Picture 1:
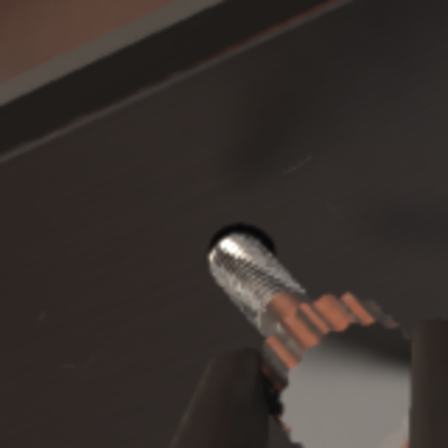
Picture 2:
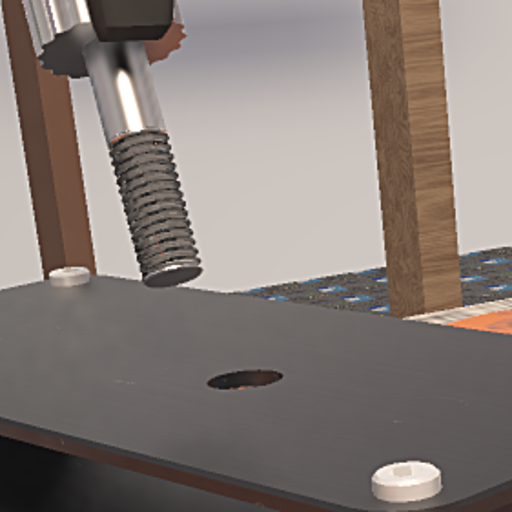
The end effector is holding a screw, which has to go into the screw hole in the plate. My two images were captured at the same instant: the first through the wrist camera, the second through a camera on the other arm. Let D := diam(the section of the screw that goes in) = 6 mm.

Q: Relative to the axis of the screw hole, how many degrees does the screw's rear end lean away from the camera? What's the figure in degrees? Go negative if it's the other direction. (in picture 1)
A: -9

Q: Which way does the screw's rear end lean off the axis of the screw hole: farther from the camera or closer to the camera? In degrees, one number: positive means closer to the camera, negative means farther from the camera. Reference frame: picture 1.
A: 9

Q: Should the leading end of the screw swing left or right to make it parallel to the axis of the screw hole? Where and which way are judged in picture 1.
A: right

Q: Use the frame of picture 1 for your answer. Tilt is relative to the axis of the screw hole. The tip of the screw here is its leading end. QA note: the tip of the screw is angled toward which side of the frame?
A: Left

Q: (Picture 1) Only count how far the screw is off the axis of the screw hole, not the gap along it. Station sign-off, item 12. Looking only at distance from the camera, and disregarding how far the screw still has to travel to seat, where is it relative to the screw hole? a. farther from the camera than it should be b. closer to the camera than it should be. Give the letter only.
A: b

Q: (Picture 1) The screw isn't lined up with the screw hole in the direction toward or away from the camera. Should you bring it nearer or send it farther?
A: Farther
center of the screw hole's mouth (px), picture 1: [242, 252]
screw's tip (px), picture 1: [235, 258]
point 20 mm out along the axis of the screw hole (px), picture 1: [225, 352]
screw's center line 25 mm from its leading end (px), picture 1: [334, 369]
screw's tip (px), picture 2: [173, 278]
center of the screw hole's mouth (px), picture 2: [244, 379]
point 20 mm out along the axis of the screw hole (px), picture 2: [220, 173]
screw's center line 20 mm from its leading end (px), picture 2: [122, 81]
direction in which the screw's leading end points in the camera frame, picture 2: [0.27, 0.96, -0.10]
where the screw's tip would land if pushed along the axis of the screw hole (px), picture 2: [187, 387]
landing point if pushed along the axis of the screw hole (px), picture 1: [244, 208]

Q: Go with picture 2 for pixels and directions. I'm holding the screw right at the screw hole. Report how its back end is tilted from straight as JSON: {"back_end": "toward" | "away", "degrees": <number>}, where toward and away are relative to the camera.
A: {"back_end": "away", "degrees": 26}

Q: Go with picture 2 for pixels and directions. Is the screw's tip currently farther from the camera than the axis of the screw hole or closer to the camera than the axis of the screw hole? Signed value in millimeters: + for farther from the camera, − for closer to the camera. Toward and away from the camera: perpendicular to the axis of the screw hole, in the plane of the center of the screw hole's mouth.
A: -0.5

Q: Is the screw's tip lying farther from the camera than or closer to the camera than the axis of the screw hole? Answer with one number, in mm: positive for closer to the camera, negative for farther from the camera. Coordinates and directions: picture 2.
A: 0.5
